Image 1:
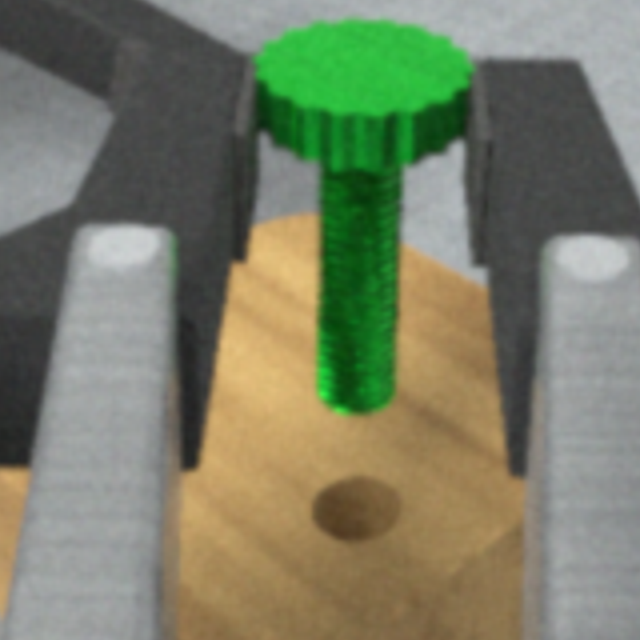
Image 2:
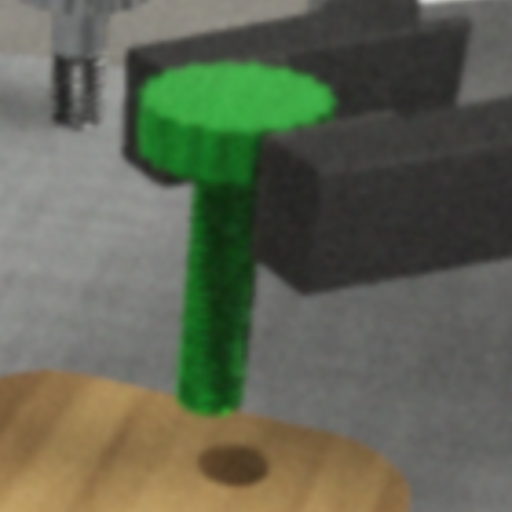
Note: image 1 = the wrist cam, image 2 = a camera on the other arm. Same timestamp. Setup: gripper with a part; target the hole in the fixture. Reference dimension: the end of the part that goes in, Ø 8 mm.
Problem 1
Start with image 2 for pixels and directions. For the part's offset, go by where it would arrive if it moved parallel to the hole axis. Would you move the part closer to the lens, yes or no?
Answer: No
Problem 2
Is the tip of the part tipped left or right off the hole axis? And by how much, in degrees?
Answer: Right, 2°
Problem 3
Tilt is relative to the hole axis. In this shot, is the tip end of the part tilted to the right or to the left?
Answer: It's tilted to the right.
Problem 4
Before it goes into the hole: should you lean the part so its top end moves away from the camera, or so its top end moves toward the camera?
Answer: toward
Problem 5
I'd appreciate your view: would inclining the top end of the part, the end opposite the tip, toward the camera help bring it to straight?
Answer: Yes
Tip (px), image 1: (355, 392)
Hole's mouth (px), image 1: (357, 508)
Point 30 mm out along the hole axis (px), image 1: (345, 243)
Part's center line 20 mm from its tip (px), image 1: (360, 214)
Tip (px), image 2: (209, 401)
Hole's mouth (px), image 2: (233, 464)
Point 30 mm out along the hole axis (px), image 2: (265, 238)
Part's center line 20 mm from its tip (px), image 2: (224, 238)
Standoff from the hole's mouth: 10.3 mm
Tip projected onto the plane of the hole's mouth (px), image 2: (200, 472)
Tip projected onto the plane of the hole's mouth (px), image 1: (359, 476)
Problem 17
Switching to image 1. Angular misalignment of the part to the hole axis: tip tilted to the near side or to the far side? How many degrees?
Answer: 0°
